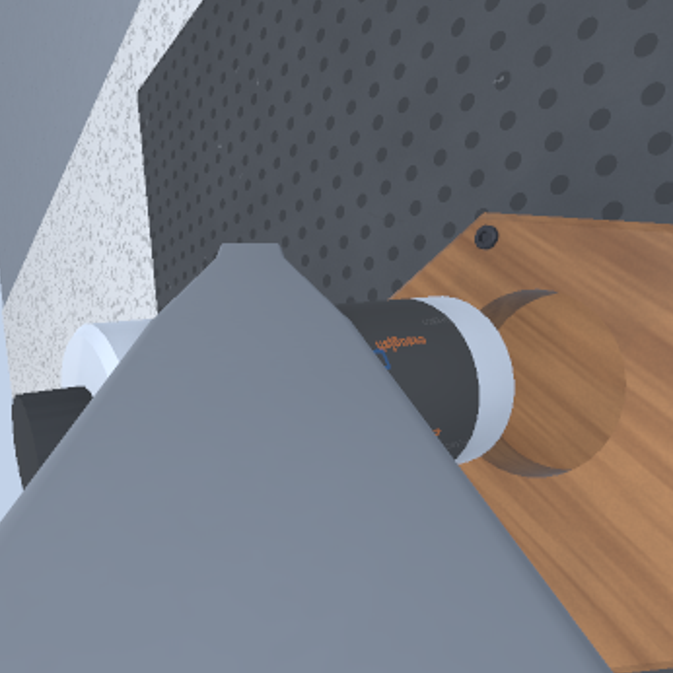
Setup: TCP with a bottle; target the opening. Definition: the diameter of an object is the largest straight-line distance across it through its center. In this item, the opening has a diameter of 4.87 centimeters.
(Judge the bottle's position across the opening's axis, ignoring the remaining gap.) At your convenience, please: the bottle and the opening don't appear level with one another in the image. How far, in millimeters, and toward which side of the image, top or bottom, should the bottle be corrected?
Toward the bottom, 2.4 mm
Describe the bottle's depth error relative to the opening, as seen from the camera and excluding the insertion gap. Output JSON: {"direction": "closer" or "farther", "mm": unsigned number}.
{"direction": "farther", "mm": 18.1}
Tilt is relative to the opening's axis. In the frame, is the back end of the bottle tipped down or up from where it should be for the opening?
down
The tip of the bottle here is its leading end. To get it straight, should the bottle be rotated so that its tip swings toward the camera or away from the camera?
Away from the camera
